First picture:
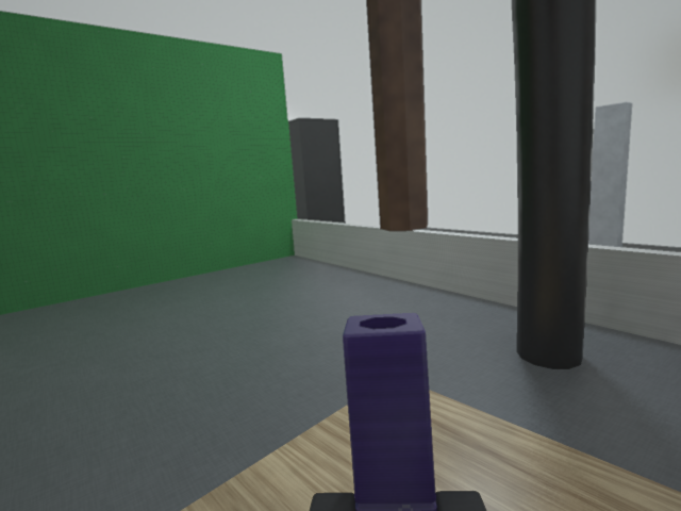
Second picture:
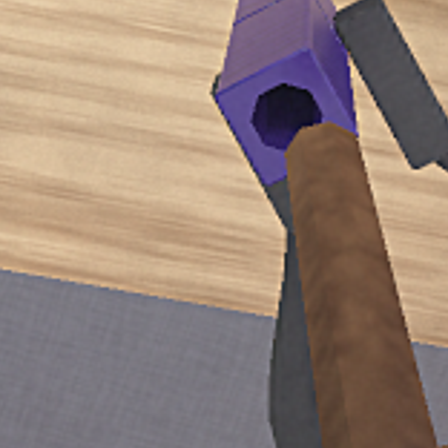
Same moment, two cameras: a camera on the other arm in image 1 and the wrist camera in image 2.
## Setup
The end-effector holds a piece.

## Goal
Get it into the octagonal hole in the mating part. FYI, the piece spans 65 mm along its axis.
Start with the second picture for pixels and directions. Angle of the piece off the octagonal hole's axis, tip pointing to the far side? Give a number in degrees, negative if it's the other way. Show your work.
If it were straight, the piece would be seen about 24° from end-on
It's seen about 33° from end-on
Its rear end leans 33 - 24 = 9° to the far side, so its tip points to the near side
Answer: -9
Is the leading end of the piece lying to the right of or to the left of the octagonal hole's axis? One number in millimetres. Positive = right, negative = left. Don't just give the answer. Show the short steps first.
Tip at x=324, y=157, octagonal hole at x=286, y=118
Gap along the axis ≈ 17.4 mm
Pushed straight in, it lands at x=321, y=100
Its miss has a component of 34.7 px right
Scale that way ≈ 7.82 px/mm
Offset = 34.7 / 7.82 = 4.4 mm
Answer: 4.4
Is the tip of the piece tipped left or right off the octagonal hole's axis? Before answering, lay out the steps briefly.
Tip at x=324, y=157
30 mm back along its center line: x=363, y=359
If it were straight, that would be at x=331, y=309
The difference has a component of 33.0 px right
At about 12.13 px/mm, that's 33.0 / 12.13 = 2.7 mm
Its rear end leans asin(2.7 / 30) = 5° that way, so its tip points left
Answer: left
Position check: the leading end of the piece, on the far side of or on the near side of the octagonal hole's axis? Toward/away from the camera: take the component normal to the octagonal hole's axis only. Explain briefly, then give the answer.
The second picture: tip at x=324, y=157, octagonal hole at x=286, y=118
The first picture: tip at x=404, y=226, octagonal hole at x=382, y=322
Let g be the gap along the axis, d the offset away from the second picture's camera, and s the offset to the right in the second picture
s ≈ 4.4 mm
In the second picture it looks 3.9 mm out along the axis: 0.37 g + 0.93 d - 0.04 s = 3.9
In the first picture it looks 16.8 mm out along the axis: 0.97 g - 0.22 d - 0.12 s = 16.8
Solving: g = 17.3 mm, d = -2.5 mm
Answer: near side
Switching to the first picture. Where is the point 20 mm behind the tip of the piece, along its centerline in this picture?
x=398, y=110
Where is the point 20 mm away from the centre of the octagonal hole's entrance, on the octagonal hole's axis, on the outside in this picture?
x=375, y=214
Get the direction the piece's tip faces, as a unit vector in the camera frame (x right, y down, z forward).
[0.08, 0.97, 0.24]
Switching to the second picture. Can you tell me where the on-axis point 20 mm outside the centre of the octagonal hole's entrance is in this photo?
x=283, y=187
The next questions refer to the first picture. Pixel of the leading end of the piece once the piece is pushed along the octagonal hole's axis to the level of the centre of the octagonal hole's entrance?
x=410, y=321
